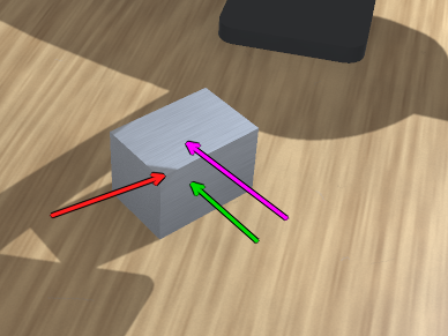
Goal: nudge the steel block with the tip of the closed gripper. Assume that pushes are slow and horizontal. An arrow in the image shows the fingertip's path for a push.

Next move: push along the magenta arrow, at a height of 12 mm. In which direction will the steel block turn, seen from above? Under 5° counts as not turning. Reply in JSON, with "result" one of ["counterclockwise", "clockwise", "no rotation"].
{"result": "counterclockwise"}
